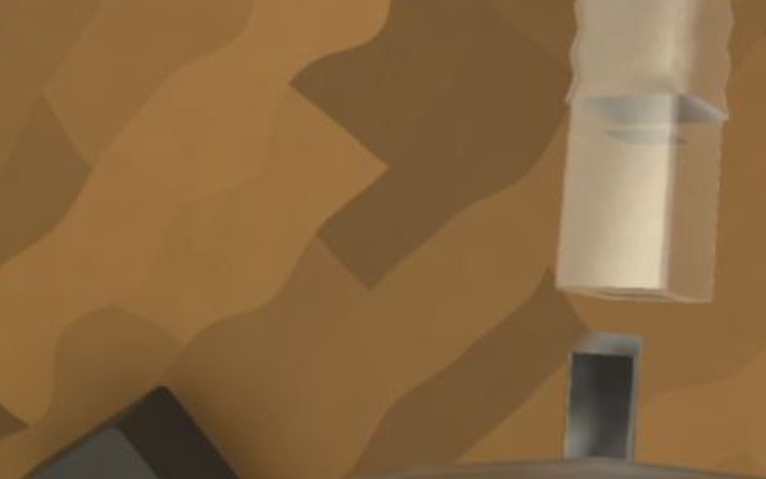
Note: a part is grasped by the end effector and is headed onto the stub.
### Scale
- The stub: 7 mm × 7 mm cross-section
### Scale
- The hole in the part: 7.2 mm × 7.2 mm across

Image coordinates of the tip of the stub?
[605, 343]

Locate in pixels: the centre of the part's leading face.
[634, 295]

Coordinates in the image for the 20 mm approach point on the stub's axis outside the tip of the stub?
[617, 144]

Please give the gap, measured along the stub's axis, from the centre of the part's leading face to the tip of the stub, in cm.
0.38 cm

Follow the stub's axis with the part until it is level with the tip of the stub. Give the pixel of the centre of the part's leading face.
[632, 331]

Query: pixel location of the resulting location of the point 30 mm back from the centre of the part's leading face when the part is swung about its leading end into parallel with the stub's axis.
[652, 5]

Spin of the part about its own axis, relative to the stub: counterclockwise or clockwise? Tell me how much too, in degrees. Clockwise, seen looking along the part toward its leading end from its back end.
Clockwise, 23°

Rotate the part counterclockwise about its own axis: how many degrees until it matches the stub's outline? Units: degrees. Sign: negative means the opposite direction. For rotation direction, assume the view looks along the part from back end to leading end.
+23

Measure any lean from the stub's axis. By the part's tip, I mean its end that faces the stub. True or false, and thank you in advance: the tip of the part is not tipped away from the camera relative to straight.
True

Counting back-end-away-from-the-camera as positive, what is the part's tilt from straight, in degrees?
19 degrees

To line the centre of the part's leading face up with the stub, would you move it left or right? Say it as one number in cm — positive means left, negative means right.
+0.27

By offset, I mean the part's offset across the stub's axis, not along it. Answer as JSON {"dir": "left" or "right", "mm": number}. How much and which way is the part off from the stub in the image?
{"dir": "right", "mm": 2.7}

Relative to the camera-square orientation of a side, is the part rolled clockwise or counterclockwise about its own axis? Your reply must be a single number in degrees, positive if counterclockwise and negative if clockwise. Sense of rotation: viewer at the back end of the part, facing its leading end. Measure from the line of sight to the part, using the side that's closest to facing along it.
-26

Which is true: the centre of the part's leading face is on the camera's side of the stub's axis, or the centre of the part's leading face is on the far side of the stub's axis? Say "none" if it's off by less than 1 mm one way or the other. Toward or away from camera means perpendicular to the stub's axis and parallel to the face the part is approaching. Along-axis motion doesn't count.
Far side

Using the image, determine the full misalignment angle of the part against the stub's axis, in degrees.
19°
